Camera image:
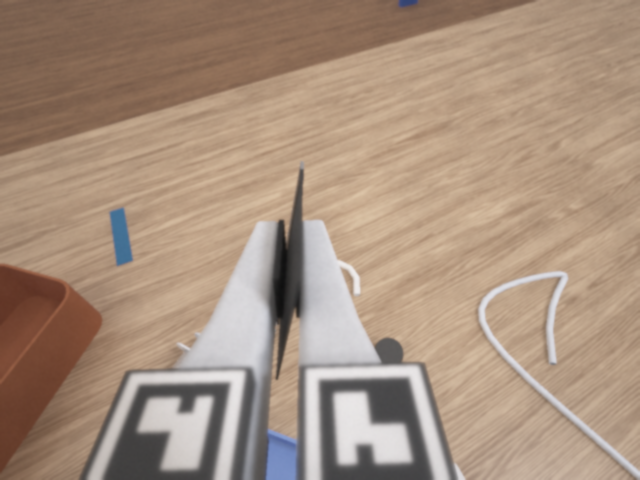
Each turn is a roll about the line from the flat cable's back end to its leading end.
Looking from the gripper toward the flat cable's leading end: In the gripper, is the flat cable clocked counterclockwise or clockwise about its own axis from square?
clockwise
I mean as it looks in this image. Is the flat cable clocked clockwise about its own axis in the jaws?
yes
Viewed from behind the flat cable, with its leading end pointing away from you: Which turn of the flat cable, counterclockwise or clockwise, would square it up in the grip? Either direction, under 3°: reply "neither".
counterclockwise
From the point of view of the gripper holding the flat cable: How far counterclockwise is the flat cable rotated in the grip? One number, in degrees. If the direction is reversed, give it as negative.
-12
